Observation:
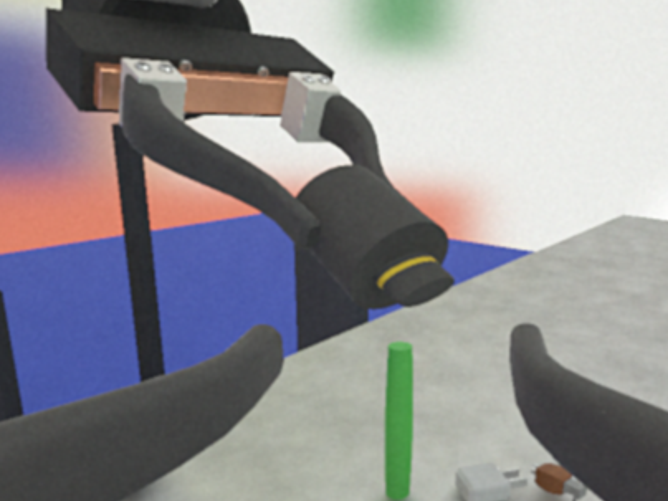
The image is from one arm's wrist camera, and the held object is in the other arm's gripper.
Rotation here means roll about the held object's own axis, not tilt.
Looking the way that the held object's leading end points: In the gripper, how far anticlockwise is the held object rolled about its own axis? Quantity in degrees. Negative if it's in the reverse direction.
-11
